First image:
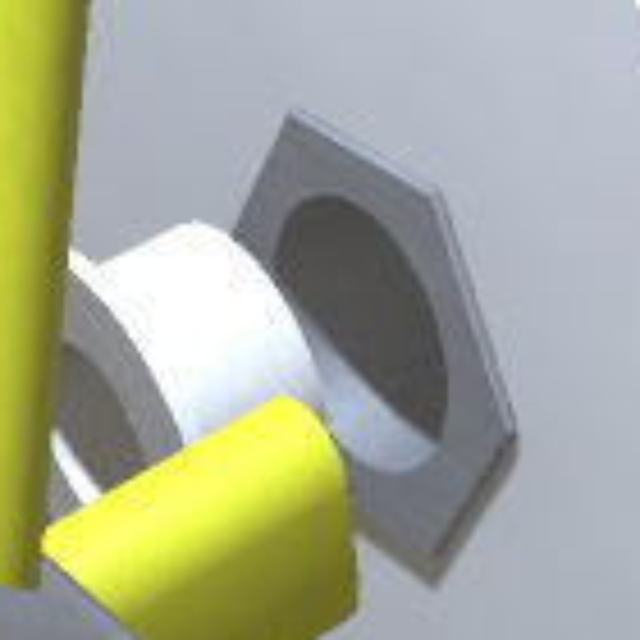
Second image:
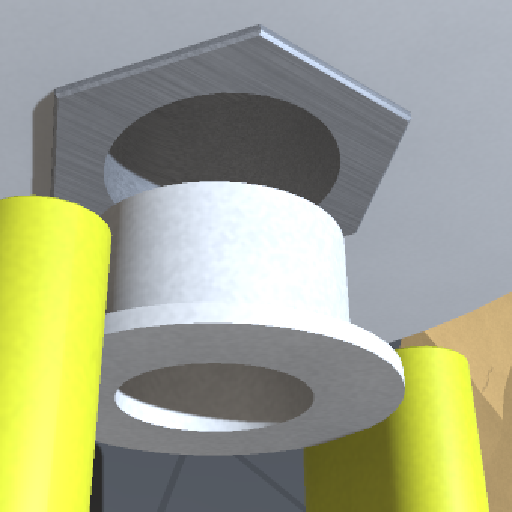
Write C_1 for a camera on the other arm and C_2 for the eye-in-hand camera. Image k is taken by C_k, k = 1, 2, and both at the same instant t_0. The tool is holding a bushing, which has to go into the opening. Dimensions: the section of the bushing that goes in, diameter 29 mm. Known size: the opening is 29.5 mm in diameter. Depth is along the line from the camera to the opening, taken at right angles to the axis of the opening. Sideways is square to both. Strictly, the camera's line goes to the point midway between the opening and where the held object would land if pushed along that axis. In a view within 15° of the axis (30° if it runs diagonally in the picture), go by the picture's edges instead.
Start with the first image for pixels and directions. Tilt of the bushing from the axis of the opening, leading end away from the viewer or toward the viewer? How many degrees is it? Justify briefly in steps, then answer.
If it were straight, the bushing would be seen about 61° from end-on
It's seen about 65° from end-on
Its rear end leans 65 - 61 = 4° away from the viewer, so its leading end points toward the viewer
Answer: 4 degrees toward
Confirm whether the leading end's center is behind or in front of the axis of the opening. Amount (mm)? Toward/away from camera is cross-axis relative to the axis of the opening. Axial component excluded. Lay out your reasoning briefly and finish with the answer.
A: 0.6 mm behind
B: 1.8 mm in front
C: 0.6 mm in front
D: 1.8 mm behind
The first image: leading end at [239, 356], opening at [357, 333]
The second image: leading end at [216, 249], opening at [223, 173]
Let g be the gap along the axis, d the offset away from the first image's camera, and s the offset downward in the first image
s ≈ -2.5 mm
In the first image it looks 11.8 mm out along the axis: 0.85 g + 0.53 d = 11.8
In the second image it looks -1.5 mm across the axis (right is positive): -1.0 d - 0.1 s = -1.5
Solving: g = 12.8 mm, d = 1.8 mm
Answer: D
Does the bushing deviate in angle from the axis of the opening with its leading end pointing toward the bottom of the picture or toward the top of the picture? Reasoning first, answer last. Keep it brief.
Leading end at [239, 356]
10 mm back along its center line: [158, 401]
If it were straight, that would be at [157, 392]
The difference has a component of 9.4 px toward the bottom of the picture
At about 10.36 px/mm, that's 9.4 / 10.36 = 0.9 mm
Its rear end leans asin(0.9 / 10) = 5° that way, so its leading end points toward the top of the picture
Answer: up
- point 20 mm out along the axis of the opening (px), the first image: [198, 402]
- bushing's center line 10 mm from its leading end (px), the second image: [215, 331]
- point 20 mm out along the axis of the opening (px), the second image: [235, 314]
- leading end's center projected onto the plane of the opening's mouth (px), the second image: [210, 161]
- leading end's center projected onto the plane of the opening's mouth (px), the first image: [340, 314]
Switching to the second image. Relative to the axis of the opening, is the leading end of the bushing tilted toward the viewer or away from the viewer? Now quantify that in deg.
5 degrees toward
